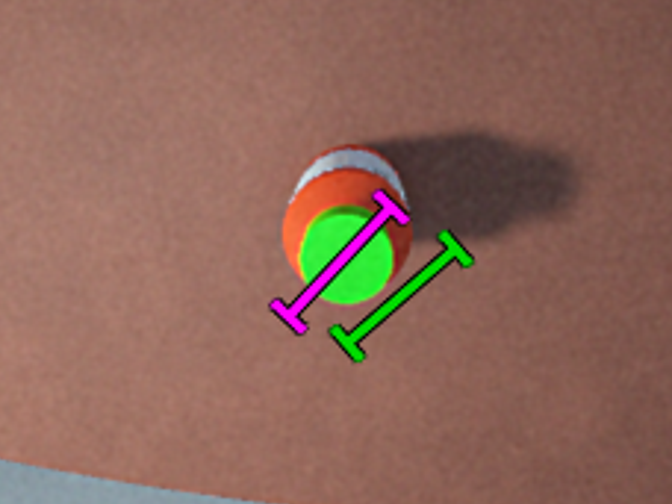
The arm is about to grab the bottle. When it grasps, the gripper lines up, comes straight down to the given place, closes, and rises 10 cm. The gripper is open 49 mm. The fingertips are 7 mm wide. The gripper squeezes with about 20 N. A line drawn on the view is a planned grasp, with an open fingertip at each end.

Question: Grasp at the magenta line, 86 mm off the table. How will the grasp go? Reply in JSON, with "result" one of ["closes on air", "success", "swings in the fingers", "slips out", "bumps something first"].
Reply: {"result": "success"}
